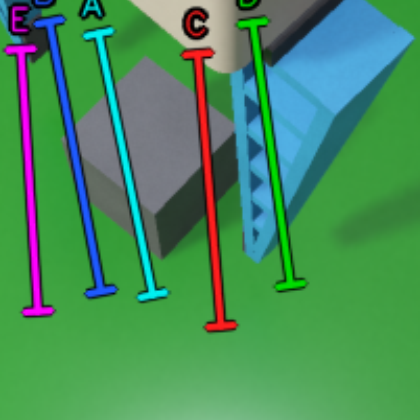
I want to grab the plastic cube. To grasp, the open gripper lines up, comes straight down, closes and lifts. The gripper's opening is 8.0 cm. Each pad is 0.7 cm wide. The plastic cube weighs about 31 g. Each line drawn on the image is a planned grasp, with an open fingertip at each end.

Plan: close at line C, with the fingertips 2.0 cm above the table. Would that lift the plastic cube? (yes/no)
no
